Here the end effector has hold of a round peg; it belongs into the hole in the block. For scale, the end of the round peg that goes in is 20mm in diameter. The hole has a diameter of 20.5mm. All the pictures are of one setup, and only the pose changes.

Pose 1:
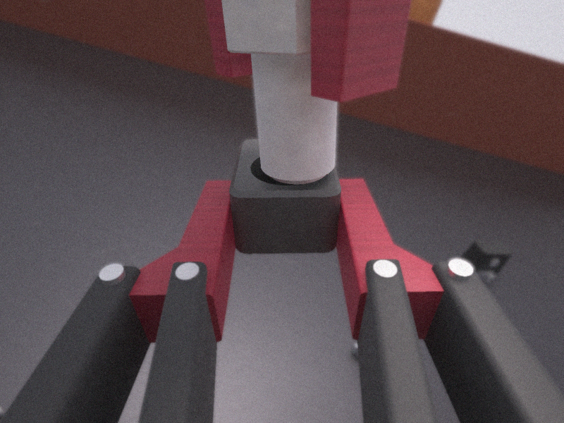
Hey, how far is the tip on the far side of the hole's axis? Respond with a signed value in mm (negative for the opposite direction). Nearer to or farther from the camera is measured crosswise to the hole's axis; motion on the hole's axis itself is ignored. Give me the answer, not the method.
-3.1
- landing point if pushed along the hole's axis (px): (297, 172)

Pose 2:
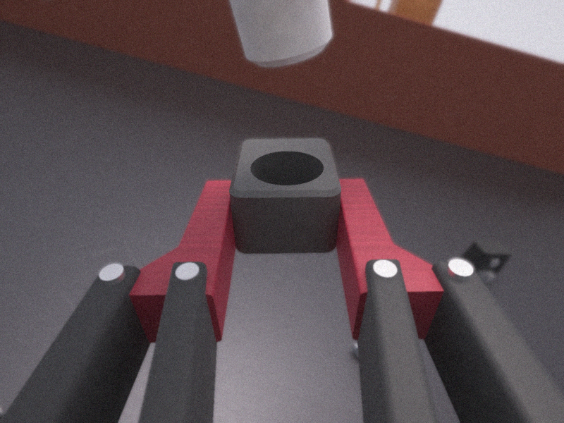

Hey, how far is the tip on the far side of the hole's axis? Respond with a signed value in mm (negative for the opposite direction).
-1.6
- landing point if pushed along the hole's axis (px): (290, 169)

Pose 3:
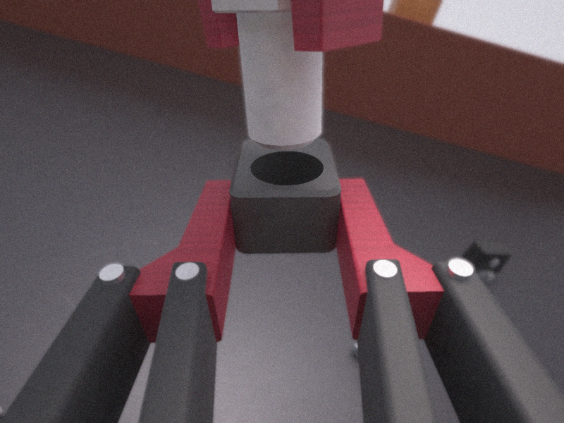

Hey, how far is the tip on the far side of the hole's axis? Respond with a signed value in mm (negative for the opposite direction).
3.3
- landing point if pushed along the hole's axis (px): (285, 161)
